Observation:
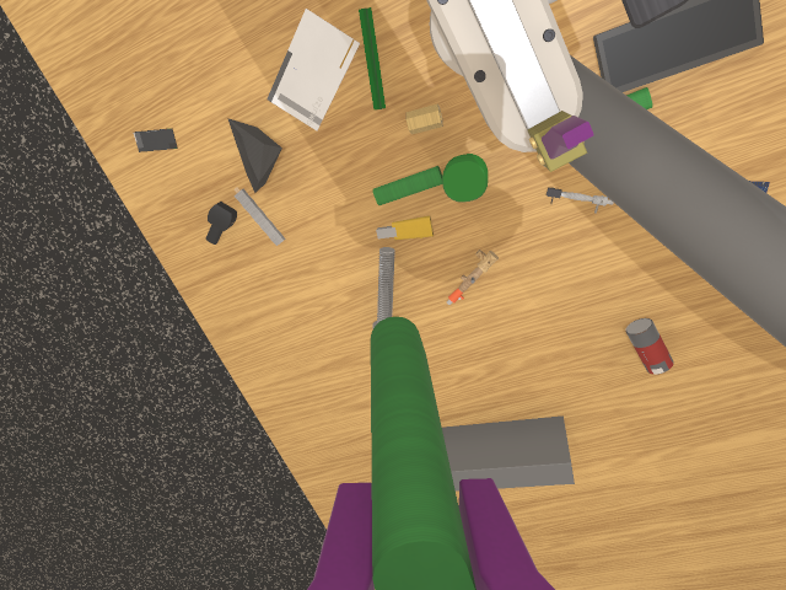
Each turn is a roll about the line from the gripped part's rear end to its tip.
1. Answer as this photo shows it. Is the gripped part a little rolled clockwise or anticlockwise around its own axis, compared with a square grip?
Anticlockwise
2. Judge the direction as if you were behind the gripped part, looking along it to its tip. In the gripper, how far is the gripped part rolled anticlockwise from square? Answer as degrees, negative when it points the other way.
16.1
